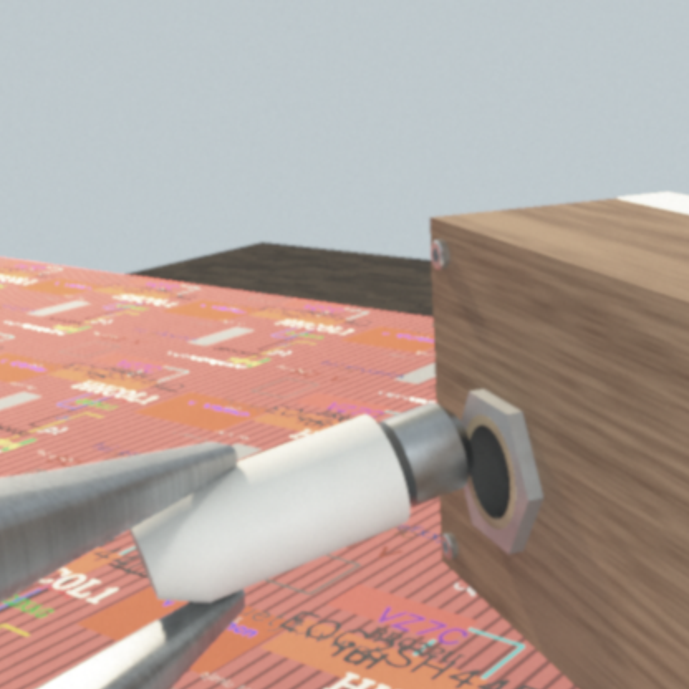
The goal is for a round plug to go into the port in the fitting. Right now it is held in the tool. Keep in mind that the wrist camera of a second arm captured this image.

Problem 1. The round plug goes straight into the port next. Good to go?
Not yet. Tilt the round plug's rear end 10° up in the image and 3° closer to the camera, pivoting on its tip. Shift the round plug 6.1 mm down in the image and 7.5 mm closer to the camera. Then push it straight in.
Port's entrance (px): [488, 472]
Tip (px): [458, 440]
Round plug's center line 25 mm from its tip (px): [323, 493]
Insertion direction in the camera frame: [0.91, -0.18, 0.37]
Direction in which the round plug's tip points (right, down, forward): [0.88, -0.35, 0.30]
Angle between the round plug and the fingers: 41°
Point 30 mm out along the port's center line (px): [314, 506]
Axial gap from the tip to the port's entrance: 1.2 mm
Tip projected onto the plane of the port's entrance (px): [464, 439]
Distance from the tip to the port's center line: 9.7 mm
